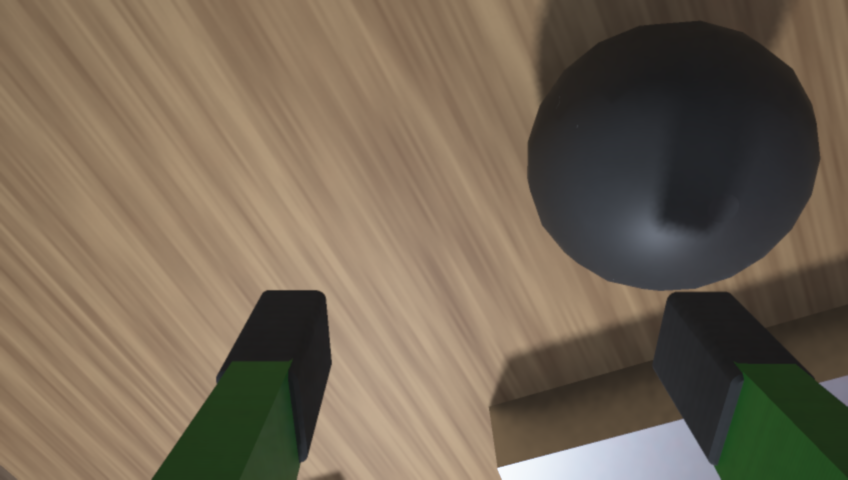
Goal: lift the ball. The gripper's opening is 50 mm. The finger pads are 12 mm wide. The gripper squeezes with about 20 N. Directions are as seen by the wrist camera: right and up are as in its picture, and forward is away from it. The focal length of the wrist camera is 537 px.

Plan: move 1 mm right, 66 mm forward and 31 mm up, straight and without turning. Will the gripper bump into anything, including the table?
Yes.

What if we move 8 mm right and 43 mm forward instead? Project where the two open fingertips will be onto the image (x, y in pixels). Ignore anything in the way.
(396, 298) and (611, 299)

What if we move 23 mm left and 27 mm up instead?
(178, 151) and (506, 152)

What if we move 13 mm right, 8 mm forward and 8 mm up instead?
(415, 271) and (715, 272)

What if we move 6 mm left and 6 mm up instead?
(293, 290) and (620, 291)
